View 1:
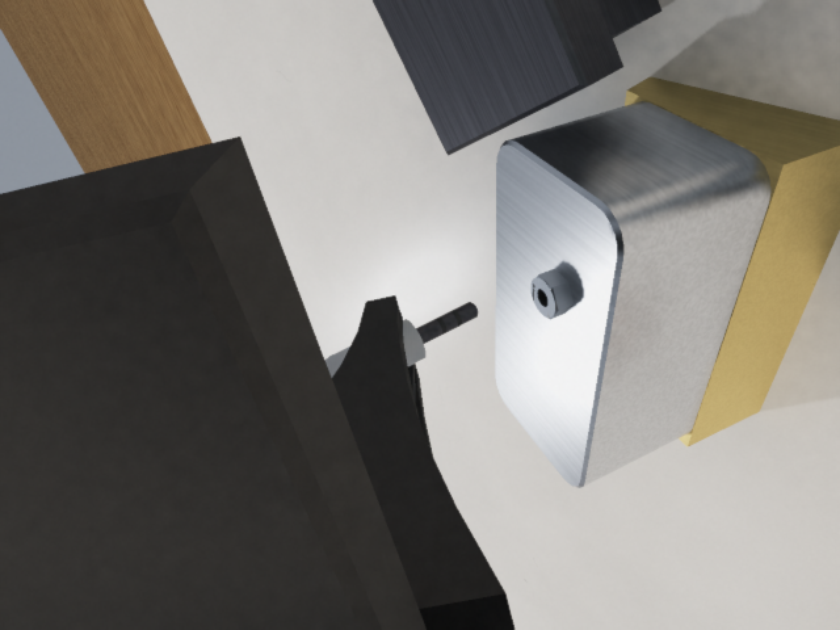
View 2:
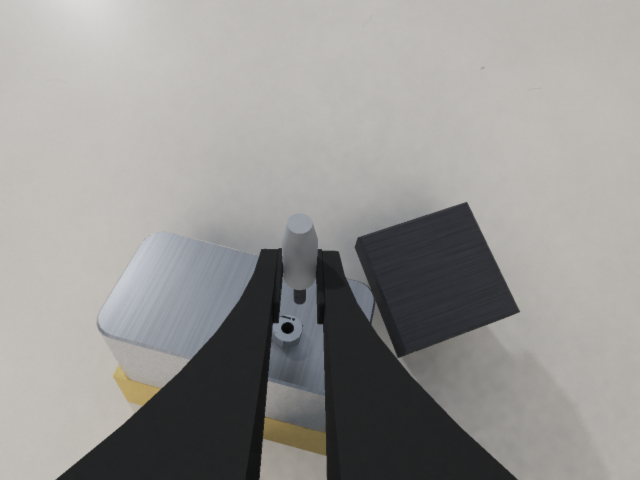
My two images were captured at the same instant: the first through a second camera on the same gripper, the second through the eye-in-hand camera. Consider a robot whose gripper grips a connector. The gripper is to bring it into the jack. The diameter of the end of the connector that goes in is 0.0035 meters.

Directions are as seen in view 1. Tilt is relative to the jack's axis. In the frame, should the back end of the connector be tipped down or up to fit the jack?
up
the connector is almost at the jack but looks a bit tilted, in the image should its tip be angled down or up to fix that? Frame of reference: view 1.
its tip should be angled down.
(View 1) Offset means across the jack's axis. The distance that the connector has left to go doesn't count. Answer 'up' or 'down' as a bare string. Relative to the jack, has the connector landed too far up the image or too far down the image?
up
